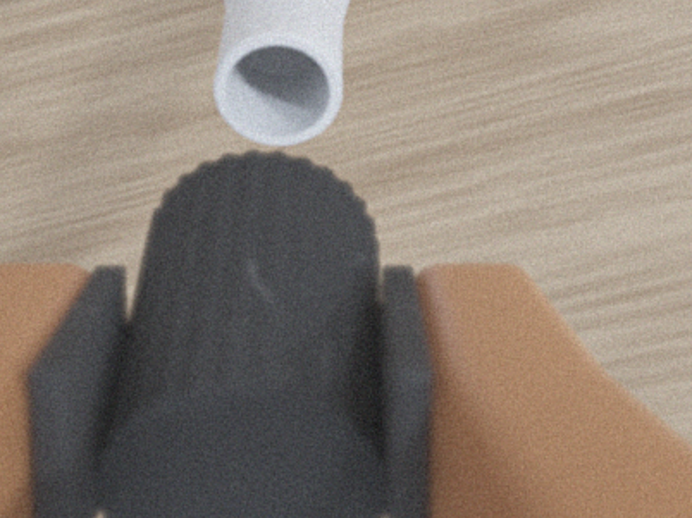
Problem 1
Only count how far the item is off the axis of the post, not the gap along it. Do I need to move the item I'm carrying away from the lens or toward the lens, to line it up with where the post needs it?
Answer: I need to move it toward the lens.
